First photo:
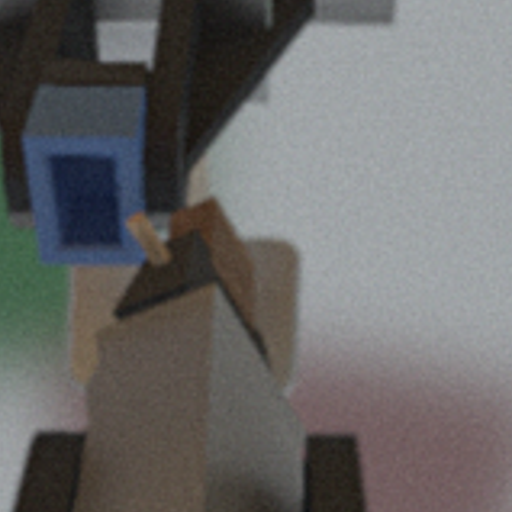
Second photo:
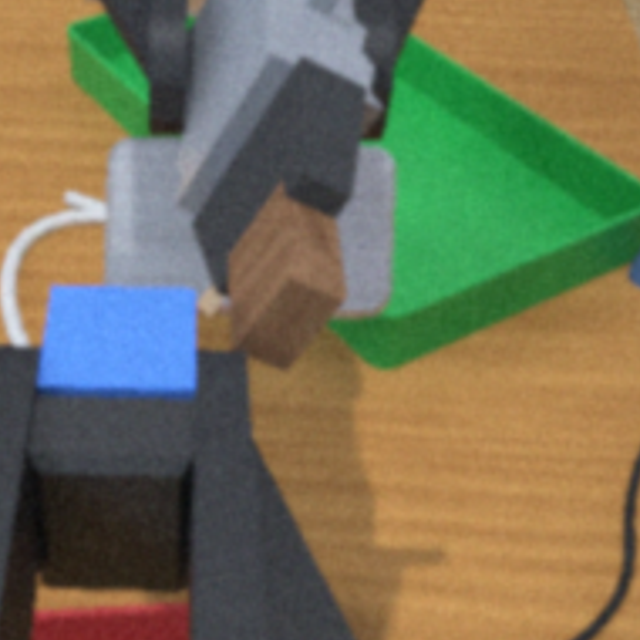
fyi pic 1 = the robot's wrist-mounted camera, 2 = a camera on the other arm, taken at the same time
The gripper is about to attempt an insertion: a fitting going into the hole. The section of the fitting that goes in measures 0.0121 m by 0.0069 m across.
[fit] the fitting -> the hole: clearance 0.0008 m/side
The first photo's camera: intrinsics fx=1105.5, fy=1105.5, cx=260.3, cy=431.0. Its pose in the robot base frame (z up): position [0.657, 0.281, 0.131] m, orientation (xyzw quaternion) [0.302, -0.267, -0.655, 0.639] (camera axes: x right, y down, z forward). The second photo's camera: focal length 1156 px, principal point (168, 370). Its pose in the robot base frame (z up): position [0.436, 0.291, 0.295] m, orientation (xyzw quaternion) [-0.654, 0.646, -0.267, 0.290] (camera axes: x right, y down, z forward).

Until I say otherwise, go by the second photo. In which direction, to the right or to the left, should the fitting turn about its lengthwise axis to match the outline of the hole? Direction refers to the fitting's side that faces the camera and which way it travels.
left

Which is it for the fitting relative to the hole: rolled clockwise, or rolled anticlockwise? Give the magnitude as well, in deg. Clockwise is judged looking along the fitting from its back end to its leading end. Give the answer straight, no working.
anticlockwise, 26 degrees

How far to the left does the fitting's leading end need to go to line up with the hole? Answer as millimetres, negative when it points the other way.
17

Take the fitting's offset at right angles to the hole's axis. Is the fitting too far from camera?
No

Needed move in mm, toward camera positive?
-4 mm

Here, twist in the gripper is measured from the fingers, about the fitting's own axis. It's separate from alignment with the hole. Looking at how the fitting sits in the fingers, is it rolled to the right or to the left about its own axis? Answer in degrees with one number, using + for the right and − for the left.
26
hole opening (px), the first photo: (86, 203)
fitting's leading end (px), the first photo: (213, 237)
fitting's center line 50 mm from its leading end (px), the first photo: (197, 498)
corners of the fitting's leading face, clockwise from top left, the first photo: (172, 213), (215, 195), (252, 260), (211, 276)
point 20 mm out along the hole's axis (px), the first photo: (67, 290)
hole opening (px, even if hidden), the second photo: (124, 358)
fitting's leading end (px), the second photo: (288, 326)
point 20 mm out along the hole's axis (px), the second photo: (133, 243)
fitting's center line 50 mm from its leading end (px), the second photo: (268, 81)
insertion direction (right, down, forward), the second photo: [-0.02, 0.69, -0.72]
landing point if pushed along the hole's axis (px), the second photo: (288, 327)
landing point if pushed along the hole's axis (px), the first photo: (213, 236)

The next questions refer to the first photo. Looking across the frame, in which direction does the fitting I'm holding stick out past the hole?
To the right.

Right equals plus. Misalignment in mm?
18 mm
